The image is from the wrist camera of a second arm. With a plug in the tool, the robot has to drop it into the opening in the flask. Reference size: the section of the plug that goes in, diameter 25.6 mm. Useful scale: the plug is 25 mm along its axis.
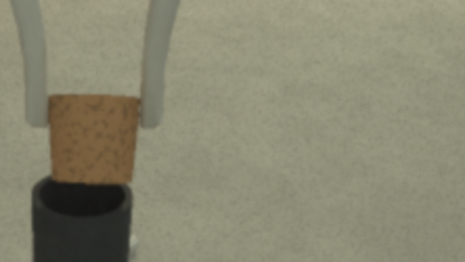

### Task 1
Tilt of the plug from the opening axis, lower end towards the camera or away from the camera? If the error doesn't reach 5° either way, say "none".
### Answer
towards
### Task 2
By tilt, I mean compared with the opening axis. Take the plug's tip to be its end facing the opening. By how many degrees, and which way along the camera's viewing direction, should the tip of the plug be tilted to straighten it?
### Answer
26° away from the camera
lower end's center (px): (92, 180)
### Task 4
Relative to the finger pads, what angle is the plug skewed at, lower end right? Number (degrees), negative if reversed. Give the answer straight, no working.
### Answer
-1
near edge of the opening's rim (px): (81, 217)
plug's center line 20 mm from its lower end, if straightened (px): (93, 118)
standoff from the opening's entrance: 6.4 mm
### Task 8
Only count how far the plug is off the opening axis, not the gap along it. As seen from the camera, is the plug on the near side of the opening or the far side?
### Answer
near
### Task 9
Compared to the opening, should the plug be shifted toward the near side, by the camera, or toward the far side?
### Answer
Toward the far side, 2.9 mm.
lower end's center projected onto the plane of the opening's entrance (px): (91, 199)
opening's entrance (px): (82, 193)
